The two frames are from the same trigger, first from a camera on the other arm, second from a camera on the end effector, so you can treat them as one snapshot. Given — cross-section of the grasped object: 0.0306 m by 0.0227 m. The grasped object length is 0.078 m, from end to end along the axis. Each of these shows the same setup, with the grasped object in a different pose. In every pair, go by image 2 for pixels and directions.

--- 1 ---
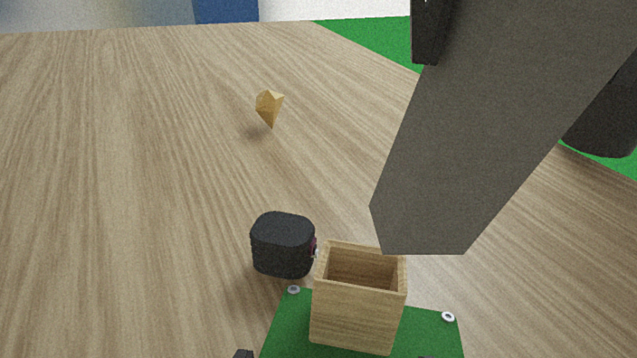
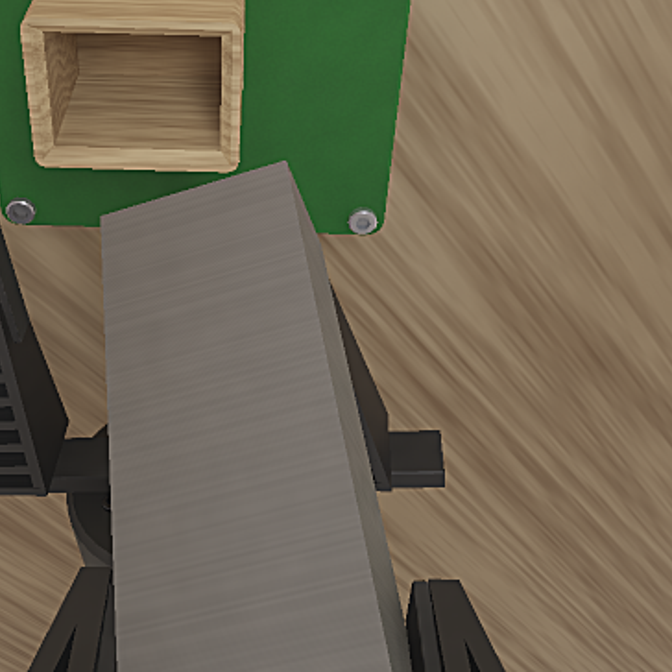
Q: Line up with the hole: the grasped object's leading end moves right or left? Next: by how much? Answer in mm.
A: Left, 17.2 mm

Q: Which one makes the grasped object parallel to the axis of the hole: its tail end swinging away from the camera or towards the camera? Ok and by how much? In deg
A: Towards, 13°

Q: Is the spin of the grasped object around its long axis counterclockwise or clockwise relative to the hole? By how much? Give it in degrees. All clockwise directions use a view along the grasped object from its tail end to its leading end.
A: Counterclockwise, 19°

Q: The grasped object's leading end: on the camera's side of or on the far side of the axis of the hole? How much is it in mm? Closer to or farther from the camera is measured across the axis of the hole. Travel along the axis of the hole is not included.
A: Far side, 6.7 mm

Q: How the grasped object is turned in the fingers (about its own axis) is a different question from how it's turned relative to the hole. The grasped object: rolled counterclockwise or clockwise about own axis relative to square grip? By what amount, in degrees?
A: Counterclockwise, 18°

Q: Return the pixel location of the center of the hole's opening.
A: [133, 98]

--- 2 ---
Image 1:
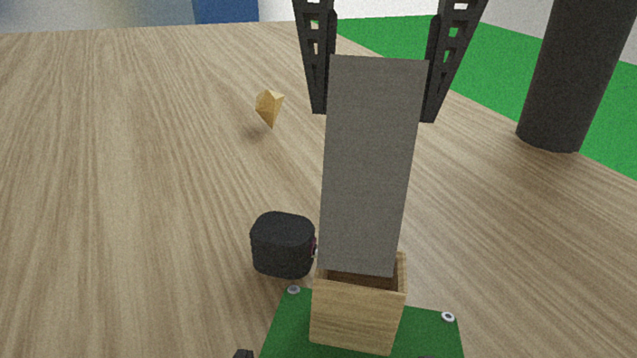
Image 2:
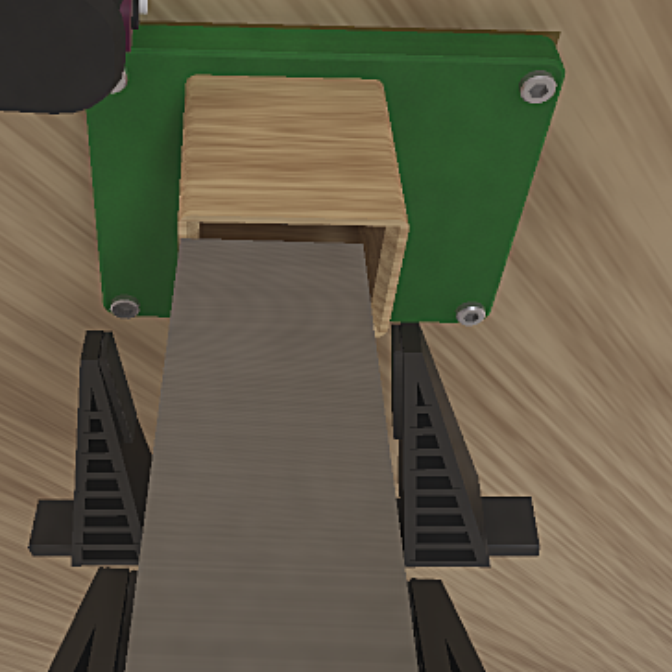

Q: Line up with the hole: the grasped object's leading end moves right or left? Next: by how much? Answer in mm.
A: Right, 3.4 mm

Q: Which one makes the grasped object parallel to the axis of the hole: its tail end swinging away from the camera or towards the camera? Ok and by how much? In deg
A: Away, 10°

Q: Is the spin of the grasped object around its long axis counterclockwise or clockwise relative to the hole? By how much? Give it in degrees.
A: Counterclockwise, 1°

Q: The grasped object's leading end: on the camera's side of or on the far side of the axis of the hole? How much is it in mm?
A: Far side, 0.5 mm

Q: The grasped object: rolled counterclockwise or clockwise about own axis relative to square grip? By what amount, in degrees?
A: 0°

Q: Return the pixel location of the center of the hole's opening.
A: [288, 280]

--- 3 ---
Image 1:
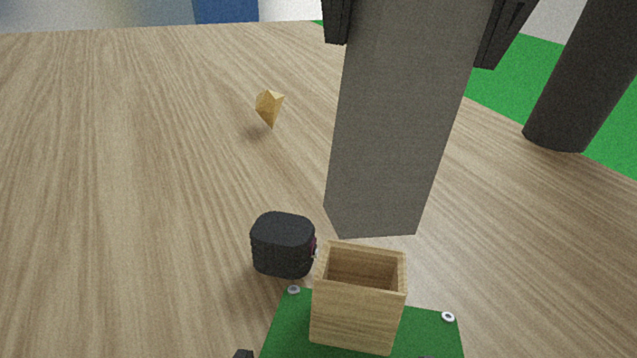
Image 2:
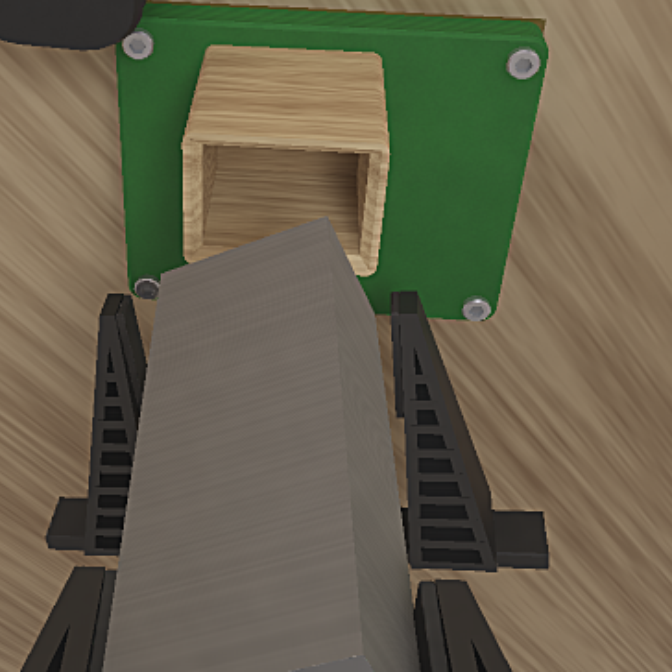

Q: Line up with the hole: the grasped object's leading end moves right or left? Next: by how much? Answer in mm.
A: Right, 1.1 mm

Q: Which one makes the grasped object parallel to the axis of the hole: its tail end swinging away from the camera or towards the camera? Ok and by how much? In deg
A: 0°

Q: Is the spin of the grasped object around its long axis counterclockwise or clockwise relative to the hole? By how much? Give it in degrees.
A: Counterclockwise, 25°

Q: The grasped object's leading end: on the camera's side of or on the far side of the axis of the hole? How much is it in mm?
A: Far side, 2.2 mm

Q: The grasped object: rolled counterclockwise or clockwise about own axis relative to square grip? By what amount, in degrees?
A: Counterclockwise, 25°

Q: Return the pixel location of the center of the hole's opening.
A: [282, 207]
